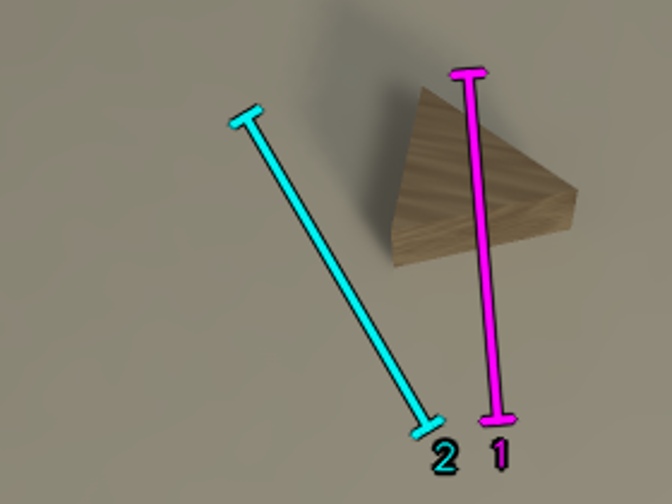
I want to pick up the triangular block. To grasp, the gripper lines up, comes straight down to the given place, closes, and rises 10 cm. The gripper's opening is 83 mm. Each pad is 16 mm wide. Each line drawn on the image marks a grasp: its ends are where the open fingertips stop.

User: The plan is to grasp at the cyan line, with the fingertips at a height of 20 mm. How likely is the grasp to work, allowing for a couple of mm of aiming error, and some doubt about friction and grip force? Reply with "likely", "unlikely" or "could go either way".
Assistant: unlikely
